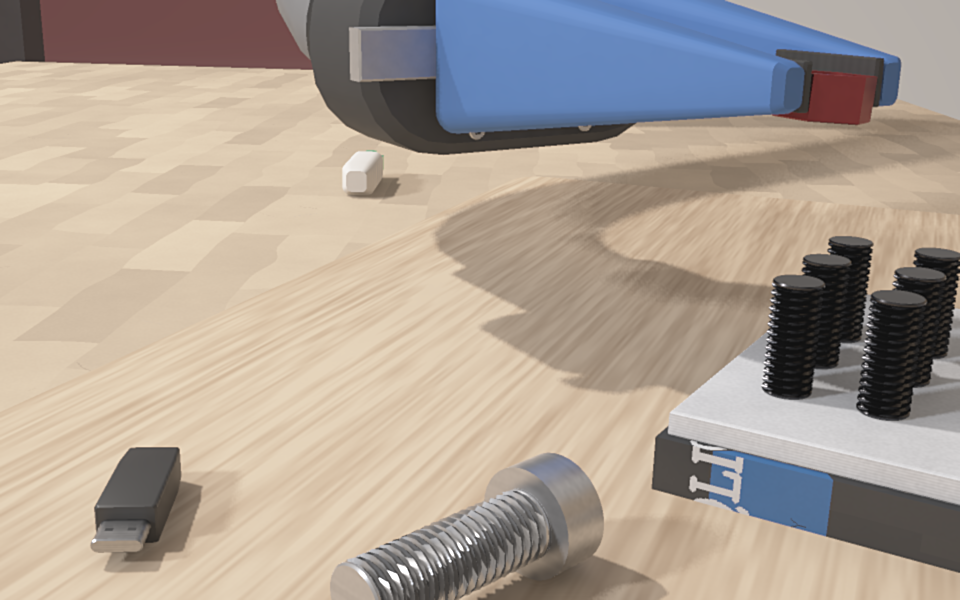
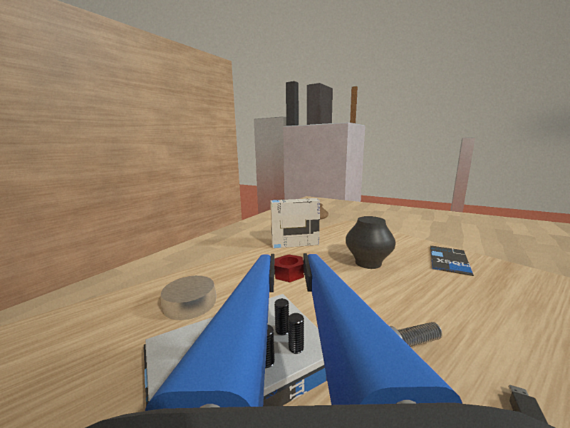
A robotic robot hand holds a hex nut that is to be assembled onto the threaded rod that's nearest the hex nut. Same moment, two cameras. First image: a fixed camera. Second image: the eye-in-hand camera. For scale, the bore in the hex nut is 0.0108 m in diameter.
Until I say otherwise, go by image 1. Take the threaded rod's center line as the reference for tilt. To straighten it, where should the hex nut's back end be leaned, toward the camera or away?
It should be leaned toward the camera.
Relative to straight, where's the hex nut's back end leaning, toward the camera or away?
It's leaning away from the camera.
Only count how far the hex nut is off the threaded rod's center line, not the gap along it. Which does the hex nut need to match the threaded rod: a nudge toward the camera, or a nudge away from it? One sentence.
It needs a nudge toward the camera.
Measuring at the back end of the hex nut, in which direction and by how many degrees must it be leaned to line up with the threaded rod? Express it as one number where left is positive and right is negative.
+2°
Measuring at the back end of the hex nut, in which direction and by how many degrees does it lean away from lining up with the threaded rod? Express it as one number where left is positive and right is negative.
-2°
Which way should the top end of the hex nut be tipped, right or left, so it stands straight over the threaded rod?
It should be tipped left.
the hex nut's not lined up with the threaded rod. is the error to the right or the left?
to the right
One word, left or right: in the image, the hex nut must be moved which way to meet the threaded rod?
left
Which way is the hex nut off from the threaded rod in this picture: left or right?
right
